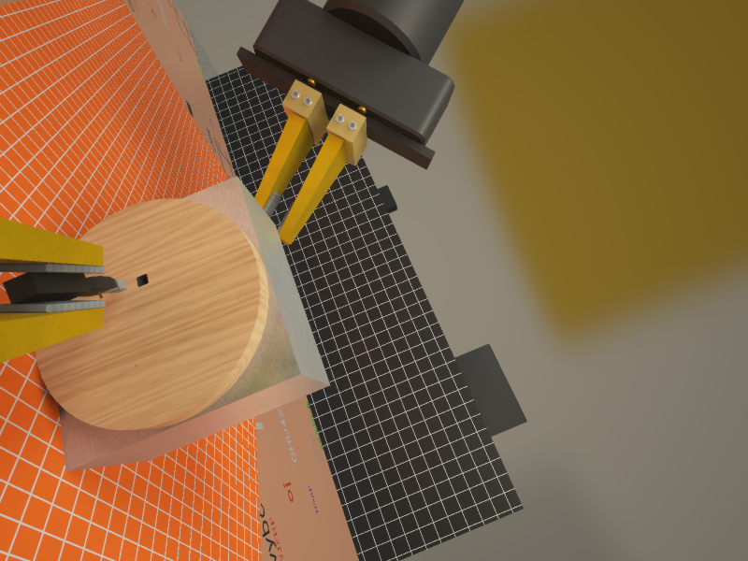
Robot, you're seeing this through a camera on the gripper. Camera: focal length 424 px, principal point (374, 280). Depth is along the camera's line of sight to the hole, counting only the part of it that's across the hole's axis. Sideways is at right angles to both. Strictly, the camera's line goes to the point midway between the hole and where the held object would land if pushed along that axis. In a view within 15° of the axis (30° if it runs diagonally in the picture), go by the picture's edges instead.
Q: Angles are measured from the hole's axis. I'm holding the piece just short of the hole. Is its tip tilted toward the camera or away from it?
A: Away from the camera.
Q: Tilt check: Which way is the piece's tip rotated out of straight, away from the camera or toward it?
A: The tip is rotated 14° away from the camera.
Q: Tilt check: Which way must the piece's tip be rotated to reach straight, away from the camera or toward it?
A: The tip must be rotated 14° toward the camera.
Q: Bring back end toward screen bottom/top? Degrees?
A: Toward screen top, 14°
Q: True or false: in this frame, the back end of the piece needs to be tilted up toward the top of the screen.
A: True
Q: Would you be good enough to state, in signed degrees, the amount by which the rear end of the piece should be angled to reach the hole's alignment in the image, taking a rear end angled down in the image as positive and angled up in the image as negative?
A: -14°
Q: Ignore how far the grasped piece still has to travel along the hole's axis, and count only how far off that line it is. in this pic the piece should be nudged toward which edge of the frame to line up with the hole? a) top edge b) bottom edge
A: a
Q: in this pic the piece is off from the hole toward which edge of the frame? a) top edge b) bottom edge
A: b
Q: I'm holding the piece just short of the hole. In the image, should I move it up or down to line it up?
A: up
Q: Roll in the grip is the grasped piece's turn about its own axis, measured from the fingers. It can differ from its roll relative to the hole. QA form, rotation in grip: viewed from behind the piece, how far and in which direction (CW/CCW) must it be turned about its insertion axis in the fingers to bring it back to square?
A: 23° CW
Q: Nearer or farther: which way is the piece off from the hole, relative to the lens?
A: Farther
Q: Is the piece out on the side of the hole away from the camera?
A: Yes
